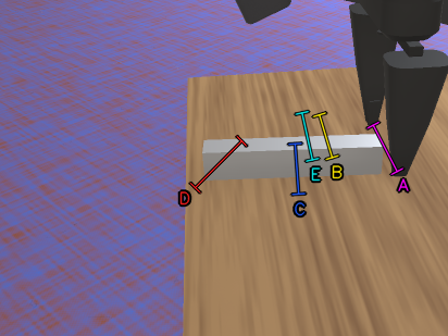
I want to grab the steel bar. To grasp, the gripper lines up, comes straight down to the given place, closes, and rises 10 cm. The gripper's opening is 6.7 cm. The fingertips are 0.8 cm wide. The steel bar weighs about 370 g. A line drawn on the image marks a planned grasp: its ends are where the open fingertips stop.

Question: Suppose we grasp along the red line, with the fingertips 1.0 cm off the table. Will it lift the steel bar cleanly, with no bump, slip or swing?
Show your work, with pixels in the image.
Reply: Open fingertips: (195, 187) and (241, 141)
Way in: clear.
The fingers overlap it by 1.1 cm from their tips.
Width at the pads: 2.3 cm
Once gripped, the pads press on it about 15° from head-on.
Weight: about 370 g
Center of mass: (292, 157), 4.8 cm horizontally from the middle of where it's gripped
That's more twist than the pads can resist.
Answer: No.
